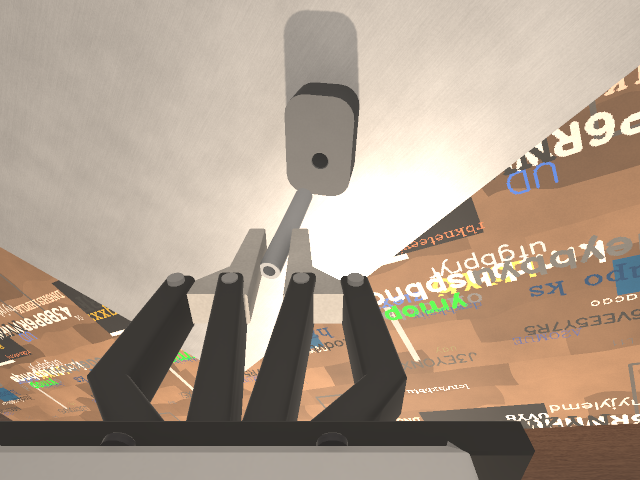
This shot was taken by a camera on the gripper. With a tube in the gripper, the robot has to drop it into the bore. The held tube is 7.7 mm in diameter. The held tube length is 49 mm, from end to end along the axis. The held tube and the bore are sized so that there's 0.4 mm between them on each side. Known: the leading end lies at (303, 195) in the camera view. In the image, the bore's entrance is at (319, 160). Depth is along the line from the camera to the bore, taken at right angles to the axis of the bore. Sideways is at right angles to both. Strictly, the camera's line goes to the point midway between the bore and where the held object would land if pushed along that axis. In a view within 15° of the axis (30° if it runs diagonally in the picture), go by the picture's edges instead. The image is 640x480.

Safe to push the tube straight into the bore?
Yes. It's lined up and straight, so slide it straight in.
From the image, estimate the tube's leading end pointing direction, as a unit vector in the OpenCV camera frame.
[0.20, -0.60, 0.77]
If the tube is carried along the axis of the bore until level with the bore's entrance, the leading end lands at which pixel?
(320, 160)
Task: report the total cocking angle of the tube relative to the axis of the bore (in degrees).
0°
